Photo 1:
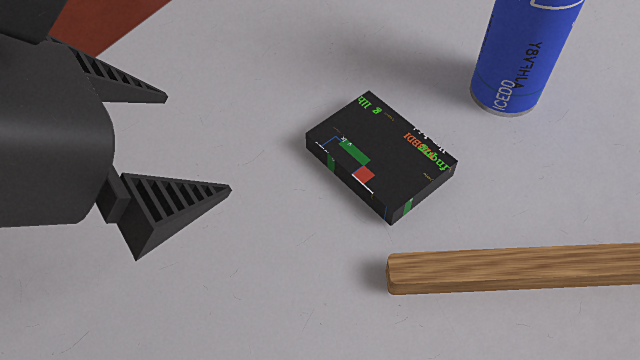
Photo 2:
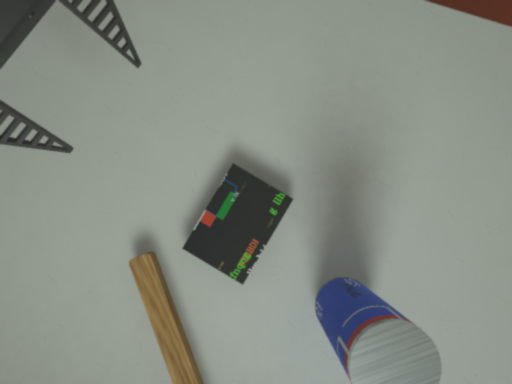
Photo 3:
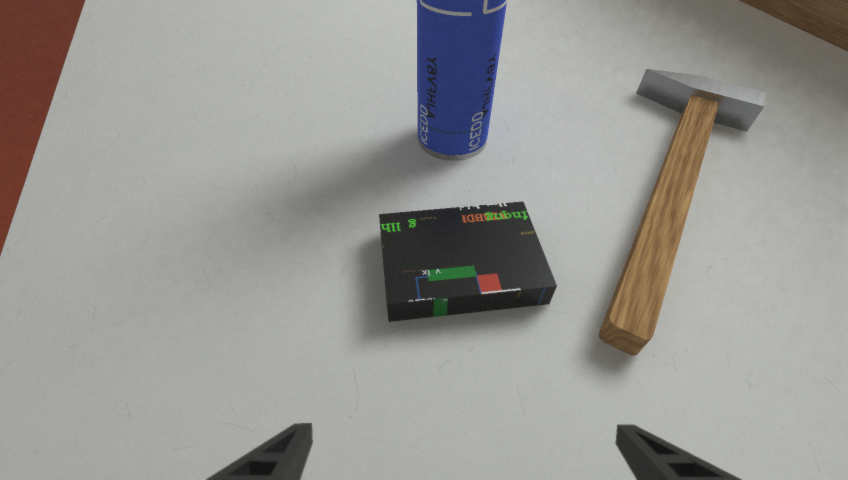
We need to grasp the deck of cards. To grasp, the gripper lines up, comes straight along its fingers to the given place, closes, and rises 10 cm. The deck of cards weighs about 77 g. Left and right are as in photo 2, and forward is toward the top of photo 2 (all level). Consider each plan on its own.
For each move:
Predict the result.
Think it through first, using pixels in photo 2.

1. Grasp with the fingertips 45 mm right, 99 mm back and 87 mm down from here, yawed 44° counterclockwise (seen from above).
Open fingertips: (188, 201) and (195, 279)
Their height above the table: 9 mm
Way in: clear.
The fingers overlap it by 11 mm from their tips.
They meet a corner or a slope.
That's too steep for friction to hold.
Answer: It slips out as the fingers close.

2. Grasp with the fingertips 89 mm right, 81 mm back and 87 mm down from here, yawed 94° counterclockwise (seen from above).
Open fingertips: (208, 198) and (272, 242)
Their height above the table: 9 mm
Way in: clear.
The fingers overlap it by 16 mm from their tips.
Width at the pads: 62 mm
Once gripped, the pads press on it about 5° from head-on.
Weight: about 77 g
Center of mass: (238, 223)
The pads can hold that.
Answer: It's held firmly, and lifts cleanly.

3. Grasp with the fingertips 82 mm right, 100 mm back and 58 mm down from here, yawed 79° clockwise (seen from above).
Open fingertips: (193, 225) and (268, 264)
Their height above the table: 38 mm
Way in: clear.
Between the pads: nothing. They close 24 mm to the side of it.
Answer: The fingers miss it, and close on air.

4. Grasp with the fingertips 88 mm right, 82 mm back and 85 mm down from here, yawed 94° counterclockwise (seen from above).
Open fingertips: (207, 199) and (272, 243)
Their height above the table: 11 mm
Way in: clear.
The fingers overlap it by 14 mm from their tips.
Width at the pads: 62 mm
Once gripped, the pads press on it about 5° from head-on.
Weight: about 77 g
Center of mass: (238, 223)
The pads can hold that.
Answer: It's held firmly, and lifts cleanly.

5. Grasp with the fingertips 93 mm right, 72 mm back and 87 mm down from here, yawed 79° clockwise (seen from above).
Open fingertips: (211, 192) and (279, 228)
Their height above the table: 9 mm
Way in: clear.
The fingers overlap it by 17 mm from their tips.
Width at the pads: 62 mm
Once gripped, the pads press on it head-on.
Weight: about 77 g
Center of mass: (238, 223)
The pads can hold that.
Answer: It's held firmly, and lifts cleanly.

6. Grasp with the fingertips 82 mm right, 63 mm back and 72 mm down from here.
Open fingertips: (206, 232) and (256, 168)
Their height above the table: 24 mm
Way in: clear.
Between the pads: nothing. They close 6 mm to the side of it.
Answer: The fingers miss it, and close on air.

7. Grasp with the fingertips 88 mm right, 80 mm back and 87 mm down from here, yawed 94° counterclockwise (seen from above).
Open fingertips: (207, 197) and (271, 241)
Their height above the table: 9 mm
Way in: clear.
The fingers overlap it by 16 mm from their tips.
Width at the pads: 62 mm
Once gripped, the pads press on it about 5° from head-on.
Weight: about 77 g
Center of mass: (238, 223)
The pads can hold that.
Answer: It's held firmly, and lifts cleanly.

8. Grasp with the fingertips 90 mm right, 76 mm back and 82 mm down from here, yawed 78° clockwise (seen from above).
Open fingertips: (206, 198) and (277, 232)
Their height above the table: 14 mm
Way in: clear.
The fingers overlap it by 8 mm from their tips.
Width at the pads: 62 mm
Once gripped, the pads press on it about 5° from head-on.
Weight: about 77 g
Center of mass: (238, 223)
The pads can hold that.
Answer: It's held firmly, and lifts cleanly.
